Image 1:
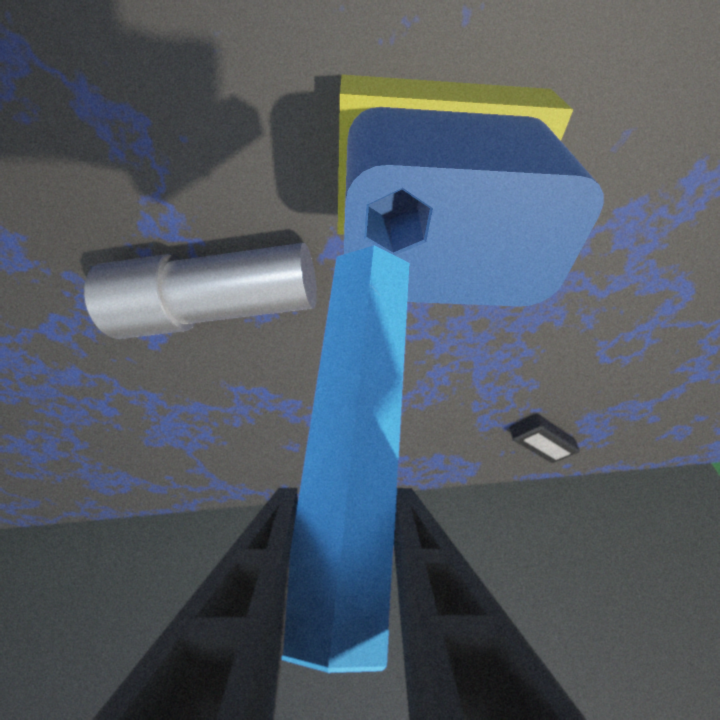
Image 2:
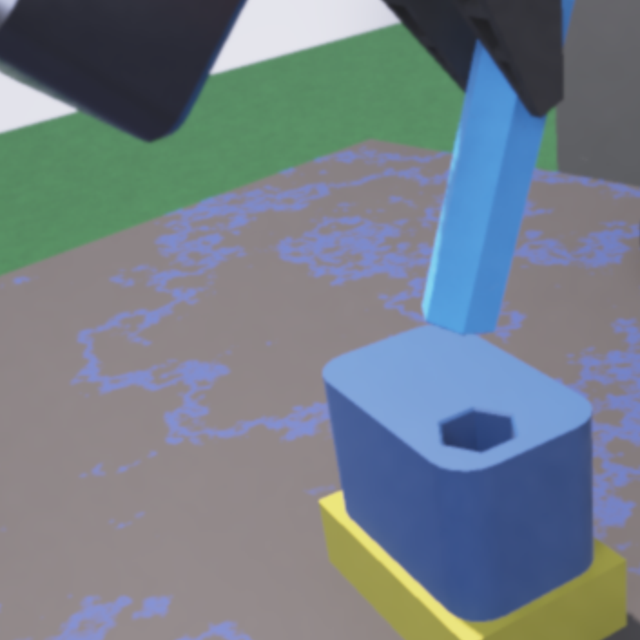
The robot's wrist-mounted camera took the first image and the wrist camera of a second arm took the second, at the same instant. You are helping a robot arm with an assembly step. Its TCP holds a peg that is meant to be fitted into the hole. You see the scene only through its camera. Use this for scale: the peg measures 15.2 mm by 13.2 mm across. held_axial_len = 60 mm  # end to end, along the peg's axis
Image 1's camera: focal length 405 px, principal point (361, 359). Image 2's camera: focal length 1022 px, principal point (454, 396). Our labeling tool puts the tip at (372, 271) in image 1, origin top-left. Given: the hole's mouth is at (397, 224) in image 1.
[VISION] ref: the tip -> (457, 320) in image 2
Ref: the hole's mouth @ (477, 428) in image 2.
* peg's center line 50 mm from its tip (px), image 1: (341, 565)
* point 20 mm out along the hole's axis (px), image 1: (403, 271)
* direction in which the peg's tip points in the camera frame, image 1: [0.10, -0.89, 0.44]
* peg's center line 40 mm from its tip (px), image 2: (505, 108)
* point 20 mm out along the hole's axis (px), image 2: (470, 345)
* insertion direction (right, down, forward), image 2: [0.08, 0.86, 0.50]
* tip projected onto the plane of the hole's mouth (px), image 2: (469, 457)
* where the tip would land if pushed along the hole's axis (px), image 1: (368, 193)

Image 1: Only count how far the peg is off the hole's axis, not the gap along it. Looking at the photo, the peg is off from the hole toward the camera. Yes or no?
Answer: Yes

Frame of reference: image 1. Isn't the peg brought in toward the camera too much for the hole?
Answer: Yes

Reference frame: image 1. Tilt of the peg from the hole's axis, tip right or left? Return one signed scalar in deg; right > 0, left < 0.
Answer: +8.1

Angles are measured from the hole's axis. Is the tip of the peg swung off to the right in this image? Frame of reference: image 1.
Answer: Yes.

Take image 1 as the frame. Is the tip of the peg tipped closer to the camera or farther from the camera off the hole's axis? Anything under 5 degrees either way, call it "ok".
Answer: closer

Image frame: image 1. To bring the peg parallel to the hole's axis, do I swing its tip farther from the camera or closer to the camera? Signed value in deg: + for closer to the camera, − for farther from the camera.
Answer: -14.8
